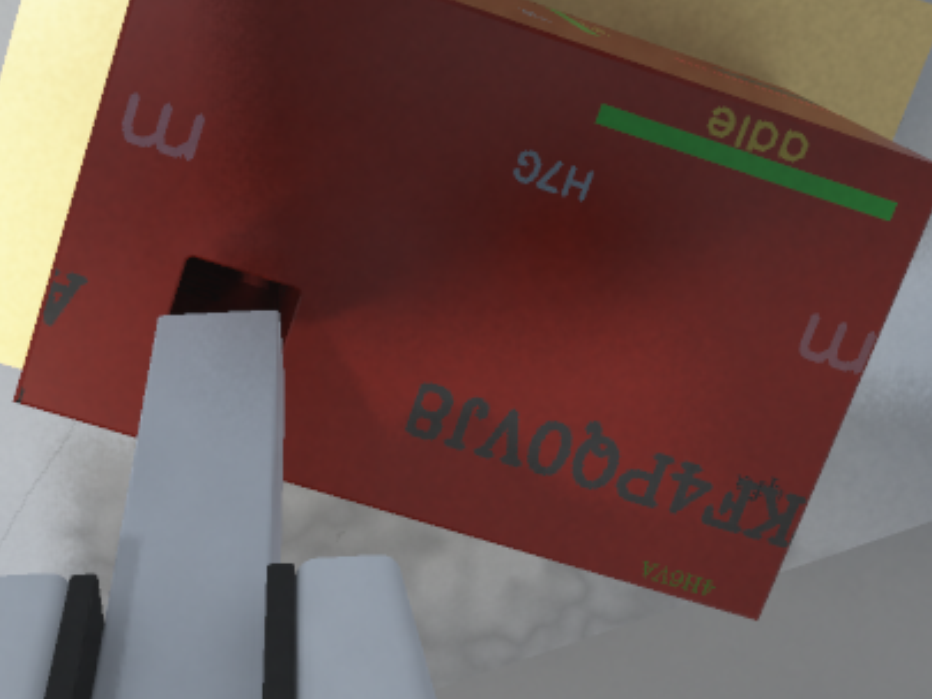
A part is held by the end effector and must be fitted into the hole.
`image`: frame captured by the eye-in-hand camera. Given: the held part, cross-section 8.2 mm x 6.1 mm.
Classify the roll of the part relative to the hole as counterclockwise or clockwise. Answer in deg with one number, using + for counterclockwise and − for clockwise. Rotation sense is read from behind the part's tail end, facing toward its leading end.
21

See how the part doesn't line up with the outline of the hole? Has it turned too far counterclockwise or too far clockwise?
counterclockwise

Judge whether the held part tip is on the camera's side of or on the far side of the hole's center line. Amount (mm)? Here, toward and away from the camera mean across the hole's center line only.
Far side, 0.6 mm

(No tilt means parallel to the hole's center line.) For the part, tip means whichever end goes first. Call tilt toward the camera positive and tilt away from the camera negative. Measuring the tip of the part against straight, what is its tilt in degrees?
+10°

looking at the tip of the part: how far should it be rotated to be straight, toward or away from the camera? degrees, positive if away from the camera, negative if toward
+10°

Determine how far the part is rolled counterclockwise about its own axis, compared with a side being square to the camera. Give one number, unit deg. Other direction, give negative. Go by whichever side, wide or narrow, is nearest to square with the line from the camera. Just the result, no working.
9

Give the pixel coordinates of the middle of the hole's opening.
(231, 314)

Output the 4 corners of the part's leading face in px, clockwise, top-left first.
(157, 313), (279, 307), (285, 387), (166, 394)

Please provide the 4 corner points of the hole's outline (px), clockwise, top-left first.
(187, 255), (302, 290), (274, 372), (162, 338)

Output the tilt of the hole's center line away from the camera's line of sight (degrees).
15°

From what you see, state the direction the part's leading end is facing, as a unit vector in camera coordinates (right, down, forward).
[-0.04, -0.45, 0.89]

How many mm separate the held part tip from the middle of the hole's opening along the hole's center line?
Hard to tell when looking along the axis: roughly 0 to 13 mm. A side view would settle it.

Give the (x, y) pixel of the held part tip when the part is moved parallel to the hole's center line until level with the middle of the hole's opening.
(225, 321)
